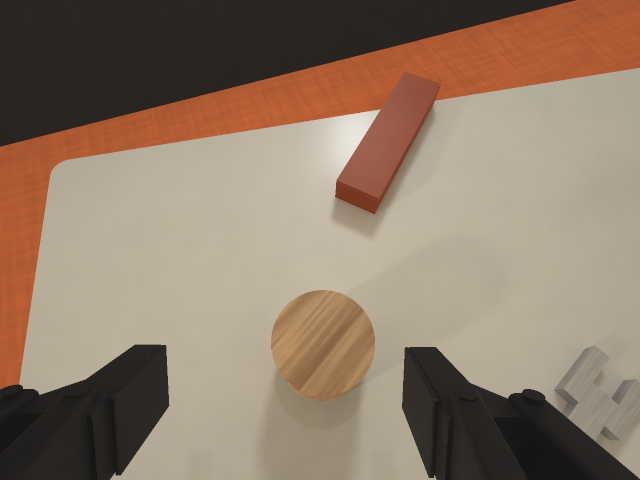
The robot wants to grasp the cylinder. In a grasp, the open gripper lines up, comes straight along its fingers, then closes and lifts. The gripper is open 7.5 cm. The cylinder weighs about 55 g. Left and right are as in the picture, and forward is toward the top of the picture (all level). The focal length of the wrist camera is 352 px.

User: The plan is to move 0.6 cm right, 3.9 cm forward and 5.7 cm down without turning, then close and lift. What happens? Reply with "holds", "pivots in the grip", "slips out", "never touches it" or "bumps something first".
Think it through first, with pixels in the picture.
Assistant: Open fingertips: (236, 306) and (381, 307)
Their height above the table: 4.4 cm
Way in: clear.
The fingers overlap it by 0.8 cm from their tips.
Width at the pads: 4.9 cm
Once gripped, the pads press on it about 10° from head-on.
Weight: about 55 g
Center of mass: (322, 347)
The pads can hold that.
Answer: holds

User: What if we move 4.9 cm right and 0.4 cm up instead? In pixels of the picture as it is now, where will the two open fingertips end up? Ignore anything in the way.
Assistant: (322, 374) and (562, 376)

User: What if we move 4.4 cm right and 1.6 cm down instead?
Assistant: (307, 380) and (515, 382)

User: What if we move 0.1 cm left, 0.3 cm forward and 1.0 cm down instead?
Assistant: (177, 368) and (392, 370)

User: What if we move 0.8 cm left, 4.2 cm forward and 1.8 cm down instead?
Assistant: (184, 273) and (364, 274)

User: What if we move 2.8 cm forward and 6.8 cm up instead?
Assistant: (60, 170) and (466, 174)

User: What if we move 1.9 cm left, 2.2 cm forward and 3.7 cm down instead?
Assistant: (166, 331) and (336, 332)

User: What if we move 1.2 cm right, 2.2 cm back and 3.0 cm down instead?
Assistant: (220, 449) and (424, 451)

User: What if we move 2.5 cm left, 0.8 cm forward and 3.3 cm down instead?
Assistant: (141, 364) and (323, 366)
